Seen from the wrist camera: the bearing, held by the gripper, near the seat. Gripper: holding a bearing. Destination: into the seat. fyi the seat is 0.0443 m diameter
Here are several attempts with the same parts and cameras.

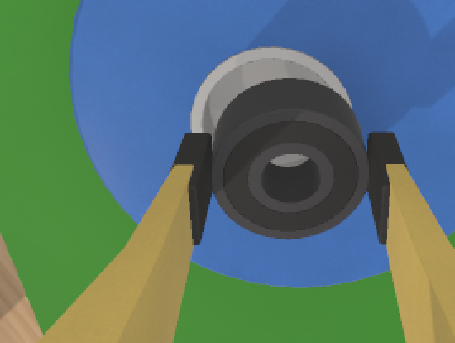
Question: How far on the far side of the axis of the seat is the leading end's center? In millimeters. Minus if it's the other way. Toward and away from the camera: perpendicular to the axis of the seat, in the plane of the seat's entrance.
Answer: 0
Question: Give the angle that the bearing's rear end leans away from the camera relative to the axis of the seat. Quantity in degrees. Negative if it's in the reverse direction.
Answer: 7
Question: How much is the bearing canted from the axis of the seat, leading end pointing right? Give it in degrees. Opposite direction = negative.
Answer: -3

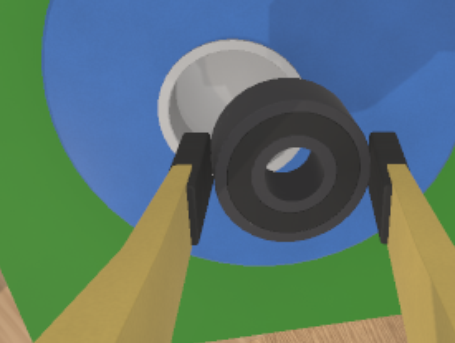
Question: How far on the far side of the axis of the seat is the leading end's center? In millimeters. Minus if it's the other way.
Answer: -1
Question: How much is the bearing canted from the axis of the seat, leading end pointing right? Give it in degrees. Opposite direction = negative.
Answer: -8

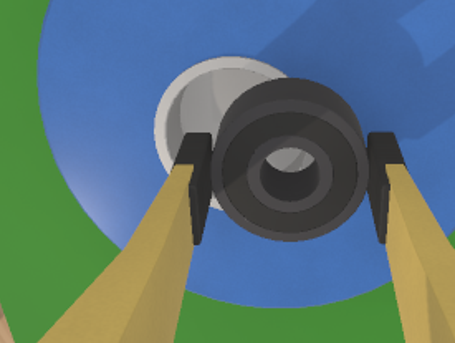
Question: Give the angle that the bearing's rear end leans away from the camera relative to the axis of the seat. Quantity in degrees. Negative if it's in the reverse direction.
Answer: 2
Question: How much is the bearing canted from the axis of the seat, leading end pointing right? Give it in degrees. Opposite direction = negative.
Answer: -6

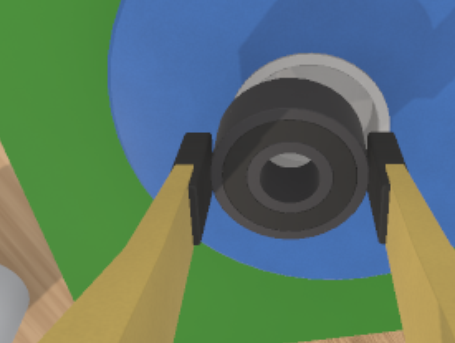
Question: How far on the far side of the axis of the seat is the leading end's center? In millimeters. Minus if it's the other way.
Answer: -2
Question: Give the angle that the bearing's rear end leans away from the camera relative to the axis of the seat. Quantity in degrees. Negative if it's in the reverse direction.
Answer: 2
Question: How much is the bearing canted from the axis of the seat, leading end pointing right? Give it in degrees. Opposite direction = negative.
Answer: 0

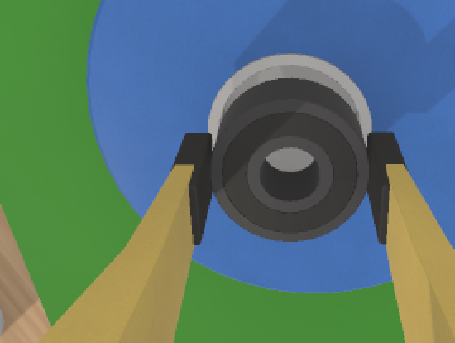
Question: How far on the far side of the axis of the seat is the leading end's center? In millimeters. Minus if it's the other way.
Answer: 0
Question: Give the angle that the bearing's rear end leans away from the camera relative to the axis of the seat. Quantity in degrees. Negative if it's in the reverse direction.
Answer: 0
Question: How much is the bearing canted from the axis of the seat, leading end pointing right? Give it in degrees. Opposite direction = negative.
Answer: 0

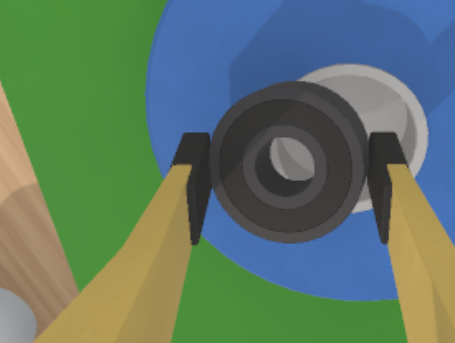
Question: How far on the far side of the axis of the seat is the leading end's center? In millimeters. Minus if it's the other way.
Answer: -3
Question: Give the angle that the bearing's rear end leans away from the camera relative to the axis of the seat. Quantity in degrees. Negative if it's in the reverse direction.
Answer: -15
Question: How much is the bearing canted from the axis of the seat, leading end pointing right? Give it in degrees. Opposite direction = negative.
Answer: 10

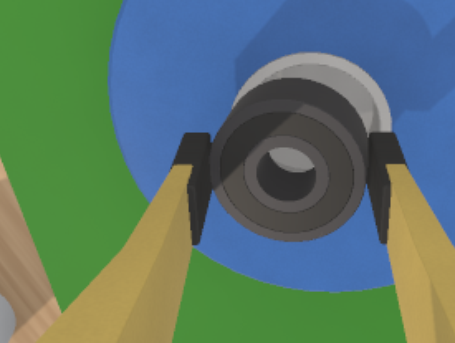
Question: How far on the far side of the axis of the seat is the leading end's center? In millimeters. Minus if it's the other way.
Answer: 0
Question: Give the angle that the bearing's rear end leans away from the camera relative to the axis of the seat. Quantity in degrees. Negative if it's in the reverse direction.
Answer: 0
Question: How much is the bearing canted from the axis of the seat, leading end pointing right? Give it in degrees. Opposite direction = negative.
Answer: 9

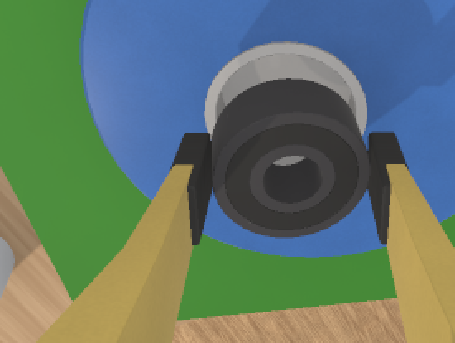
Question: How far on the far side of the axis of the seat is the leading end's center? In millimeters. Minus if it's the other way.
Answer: 0
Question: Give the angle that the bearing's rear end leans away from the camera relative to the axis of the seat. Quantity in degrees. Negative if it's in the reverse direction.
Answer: 0
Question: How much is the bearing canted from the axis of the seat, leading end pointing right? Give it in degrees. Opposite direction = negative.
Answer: -6
